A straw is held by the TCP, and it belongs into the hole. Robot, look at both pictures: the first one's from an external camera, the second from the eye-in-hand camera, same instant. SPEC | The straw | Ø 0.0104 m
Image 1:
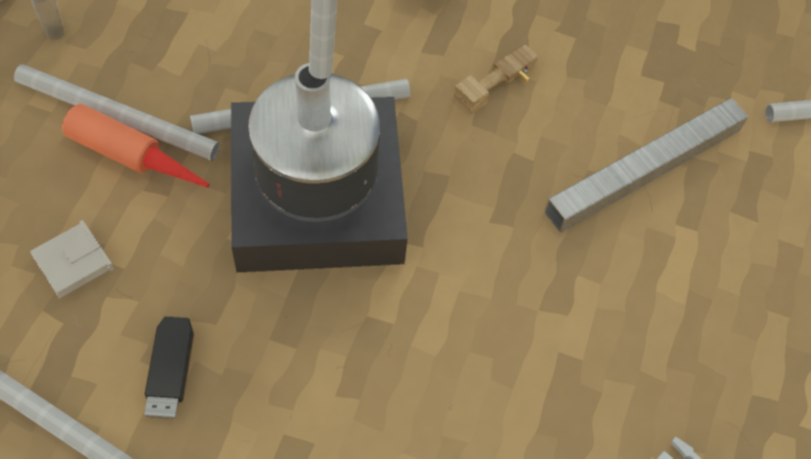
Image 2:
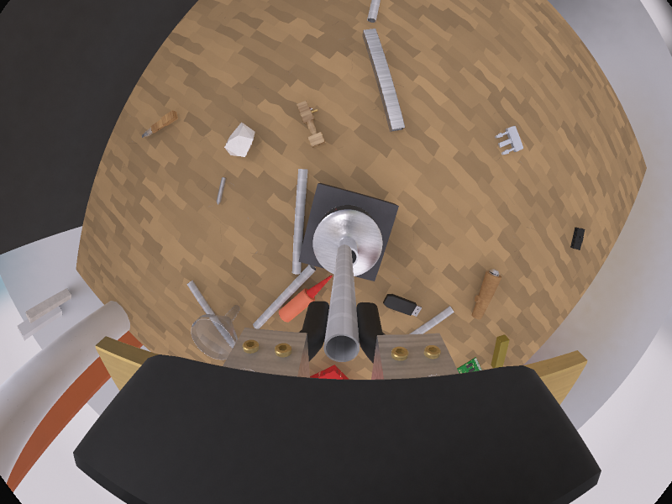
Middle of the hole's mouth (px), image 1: (312, 76)
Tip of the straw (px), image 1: (320, 69)
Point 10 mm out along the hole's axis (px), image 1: (312, 62)
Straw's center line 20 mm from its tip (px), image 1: (322, 39)
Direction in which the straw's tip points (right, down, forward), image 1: [-0.10, 0.49, 0.86]
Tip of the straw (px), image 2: (344, 251)
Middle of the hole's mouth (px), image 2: (347, 257)
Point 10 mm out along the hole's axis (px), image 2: (348, 261)
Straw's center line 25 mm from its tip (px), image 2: (344, 260)
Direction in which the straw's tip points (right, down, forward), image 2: [0.03, -0.21, 0.98]
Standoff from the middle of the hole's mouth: 0.4 mm
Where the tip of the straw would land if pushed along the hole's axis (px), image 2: (344, 251)
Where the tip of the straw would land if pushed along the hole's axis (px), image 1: (320, 69)
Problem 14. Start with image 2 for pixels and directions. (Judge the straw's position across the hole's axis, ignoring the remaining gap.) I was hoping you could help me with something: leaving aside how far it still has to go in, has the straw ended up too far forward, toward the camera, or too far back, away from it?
forward
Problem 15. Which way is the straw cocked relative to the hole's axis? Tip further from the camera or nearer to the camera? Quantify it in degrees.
3.0° further
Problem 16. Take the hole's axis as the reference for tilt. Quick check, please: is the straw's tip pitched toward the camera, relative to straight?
No
